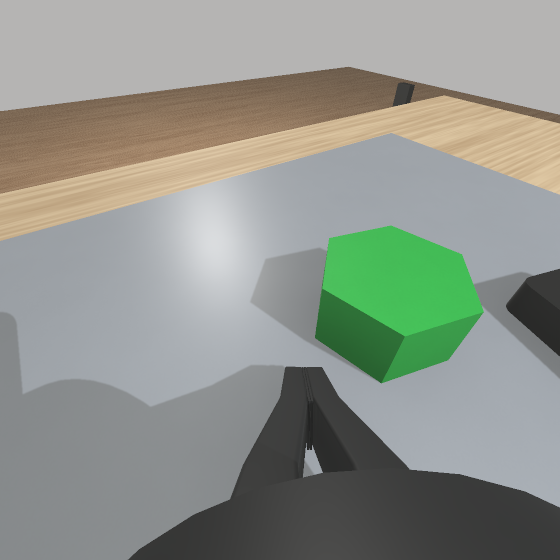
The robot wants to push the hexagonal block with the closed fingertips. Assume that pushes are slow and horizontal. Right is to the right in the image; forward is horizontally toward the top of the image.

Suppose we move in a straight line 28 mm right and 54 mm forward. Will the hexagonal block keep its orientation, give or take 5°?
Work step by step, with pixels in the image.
The push goes from (303, 386) to (351, 288).
In the image, it goes mostly up.
The center of mass is at (386, 297). Projected to the push's height, it's at (382, 307).
The push's line passes left of the center of mass.
Pushing up, left of the center of mass, turns it clockwise.
Answer: No

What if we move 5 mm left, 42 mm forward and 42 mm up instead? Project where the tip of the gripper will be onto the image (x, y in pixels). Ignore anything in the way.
(291, 233)

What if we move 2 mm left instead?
(299, 386)
